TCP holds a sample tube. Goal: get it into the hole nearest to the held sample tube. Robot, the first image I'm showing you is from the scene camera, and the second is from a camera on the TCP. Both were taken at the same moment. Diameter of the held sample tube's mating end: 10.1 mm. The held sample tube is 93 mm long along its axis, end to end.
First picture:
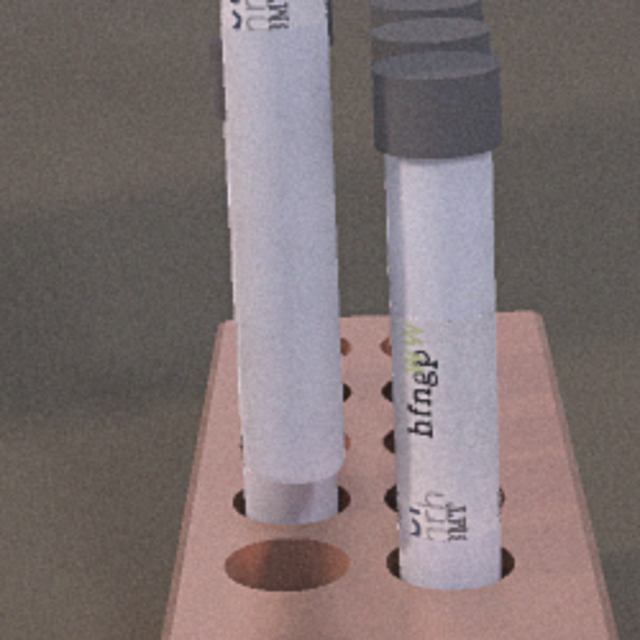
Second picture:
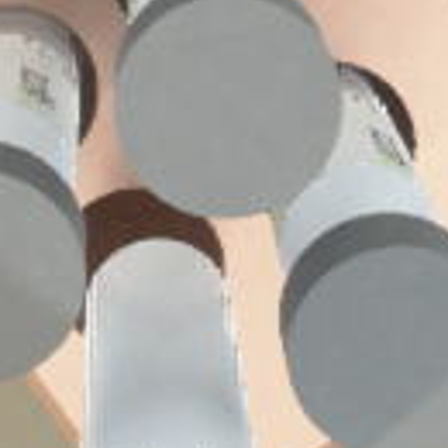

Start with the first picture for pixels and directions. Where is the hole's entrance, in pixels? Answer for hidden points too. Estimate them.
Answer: (286, 564)

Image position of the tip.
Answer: (295, 466)

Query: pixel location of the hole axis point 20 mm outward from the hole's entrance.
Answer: (277, 382)

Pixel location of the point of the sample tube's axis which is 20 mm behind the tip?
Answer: (286, 278)

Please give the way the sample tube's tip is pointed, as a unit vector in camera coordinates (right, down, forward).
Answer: [0.08, 0.95, 0.29]

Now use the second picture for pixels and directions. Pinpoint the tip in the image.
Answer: (158, 305)

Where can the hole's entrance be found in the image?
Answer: (138, 272)

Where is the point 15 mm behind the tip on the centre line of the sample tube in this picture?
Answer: (162, 368)

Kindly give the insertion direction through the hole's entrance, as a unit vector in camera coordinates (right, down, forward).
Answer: [0.06, -0.27, 0.96]

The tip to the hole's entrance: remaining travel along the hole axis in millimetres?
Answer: 10.9 mm

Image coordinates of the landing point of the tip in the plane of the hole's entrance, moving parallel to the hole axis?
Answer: (155, 265)

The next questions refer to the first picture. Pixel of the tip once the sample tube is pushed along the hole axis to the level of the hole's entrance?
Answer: (300, 565)

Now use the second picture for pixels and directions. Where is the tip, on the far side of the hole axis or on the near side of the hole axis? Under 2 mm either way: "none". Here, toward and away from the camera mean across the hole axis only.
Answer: none

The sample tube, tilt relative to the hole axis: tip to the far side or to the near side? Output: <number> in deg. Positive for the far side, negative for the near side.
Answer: 0

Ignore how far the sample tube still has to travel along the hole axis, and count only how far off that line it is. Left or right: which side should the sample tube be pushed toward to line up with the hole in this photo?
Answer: left

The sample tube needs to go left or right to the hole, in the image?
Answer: Left

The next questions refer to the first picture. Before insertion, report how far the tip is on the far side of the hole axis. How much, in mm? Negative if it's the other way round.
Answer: -0.3
